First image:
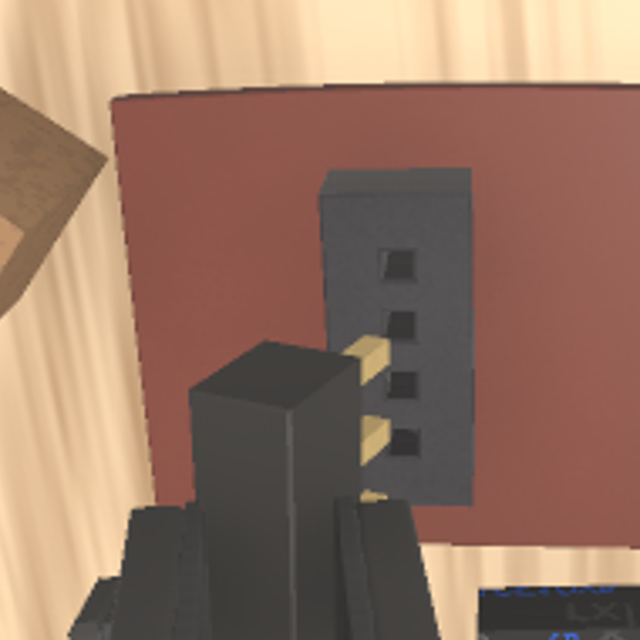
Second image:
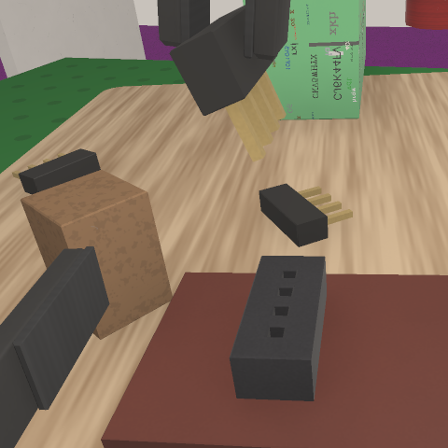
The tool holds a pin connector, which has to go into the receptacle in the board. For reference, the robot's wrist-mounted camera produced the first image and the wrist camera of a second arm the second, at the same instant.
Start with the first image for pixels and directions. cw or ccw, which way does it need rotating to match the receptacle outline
ccw

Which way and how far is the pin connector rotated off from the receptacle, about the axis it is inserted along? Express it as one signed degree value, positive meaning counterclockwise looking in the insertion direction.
-2°

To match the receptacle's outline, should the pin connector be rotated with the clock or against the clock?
against

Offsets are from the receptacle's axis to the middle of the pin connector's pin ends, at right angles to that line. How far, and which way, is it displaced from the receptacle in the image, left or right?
1 mm left

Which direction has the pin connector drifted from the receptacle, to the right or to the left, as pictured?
It has drifted to the left.

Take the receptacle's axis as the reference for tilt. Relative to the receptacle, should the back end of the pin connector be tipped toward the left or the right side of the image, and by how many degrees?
Toward the right side, 21 degrees

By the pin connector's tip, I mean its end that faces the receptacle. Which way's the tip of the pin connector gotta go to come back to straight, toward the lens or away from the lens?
Away

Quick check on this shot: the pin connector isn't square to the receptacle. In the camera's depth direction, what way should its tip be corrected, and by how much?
Away from the camera, 3°

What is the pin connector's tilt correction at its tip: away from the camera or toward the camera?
The tip needs 3° away from the camera.

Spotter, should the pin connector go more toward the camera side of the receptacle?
No

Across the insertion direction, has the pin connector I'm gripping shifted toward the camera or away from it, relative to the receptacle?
It has shifted toward the camera.

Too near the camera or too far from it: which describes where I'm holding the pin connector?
Too near the camera.
